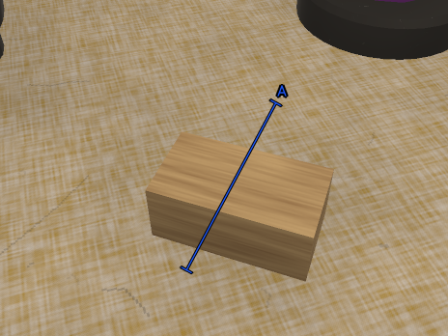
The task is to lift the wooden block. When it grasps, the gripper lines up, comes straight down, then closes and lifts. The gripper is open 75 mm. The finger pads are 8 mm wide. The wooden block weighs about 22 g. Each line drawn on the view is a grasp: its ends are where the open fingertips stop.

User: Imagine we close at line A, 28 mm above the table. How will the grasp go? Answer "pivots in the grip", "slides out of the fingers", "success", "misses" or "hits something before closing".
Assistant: misses
